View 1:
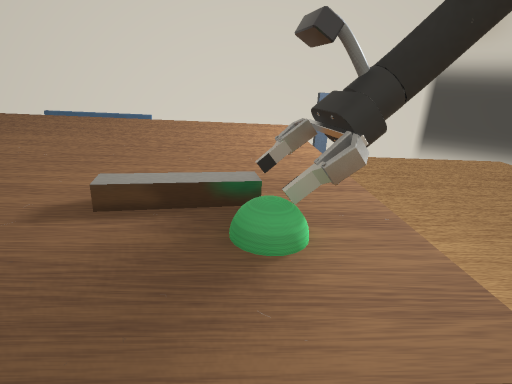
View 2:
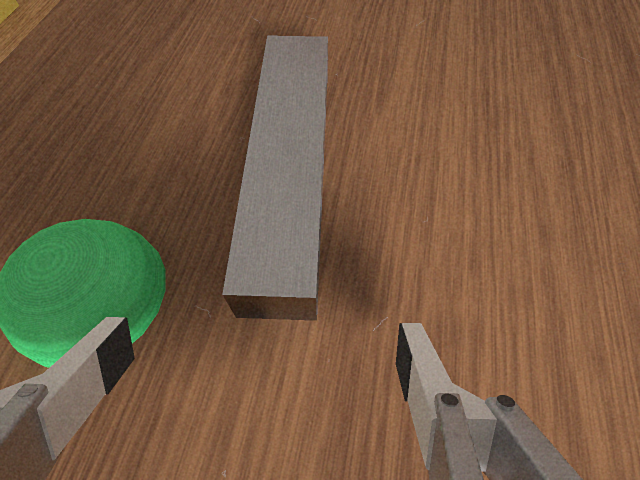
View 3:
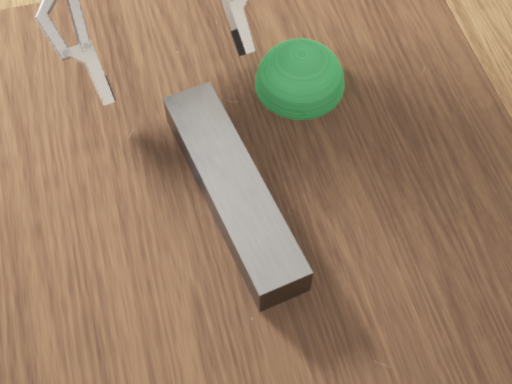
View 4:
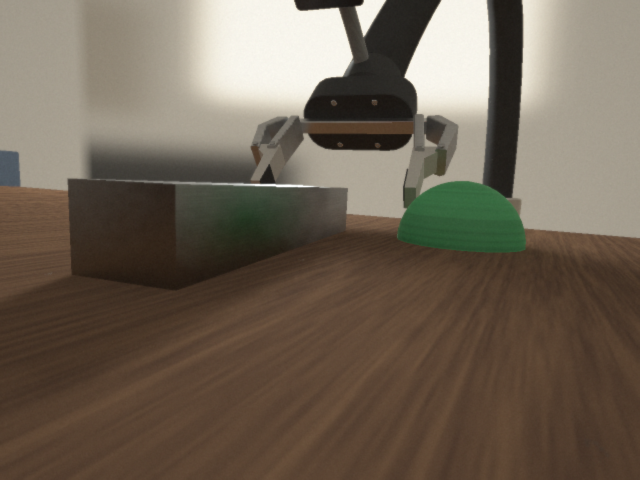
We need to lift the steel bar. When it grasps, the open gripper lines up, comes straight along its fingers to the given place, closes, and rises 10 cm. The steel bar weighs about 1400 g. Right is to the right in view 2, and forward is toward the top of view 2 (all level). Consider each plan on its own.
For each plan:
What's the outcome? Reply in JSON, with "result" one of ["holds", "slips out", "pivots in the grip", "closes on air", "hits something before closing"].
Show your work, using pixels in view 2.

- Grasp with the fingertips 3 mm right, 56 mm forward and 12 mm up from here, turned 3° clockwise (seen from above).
Open fingertips: [159, 198] and [397, 211]
Their height above the table: 35 mm
Way in: clear.
The fingers overlap it by 1 mm from their tips.
They meet a corner or a slope.
That's too steep for friction to hold.
Answer: {"result": "slips out"}

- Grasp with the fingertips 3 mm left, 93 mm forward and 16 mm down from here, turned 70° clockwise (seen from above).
Open fingertips: [252, 114] and [302, 258]
Their height above the table: 7 mm
Way in: a finger hits the steel bar at [227, 275].
Answer: {"result": "hits something before closing"}
